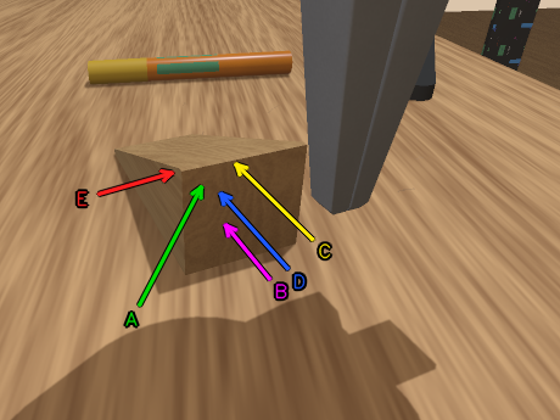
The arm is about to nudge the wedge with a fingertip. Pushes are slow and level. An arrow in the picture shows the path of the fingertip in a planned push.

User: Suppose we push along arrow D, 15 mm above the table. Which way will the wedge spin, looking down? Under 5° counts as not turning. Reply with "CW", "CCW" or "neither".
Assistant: neither
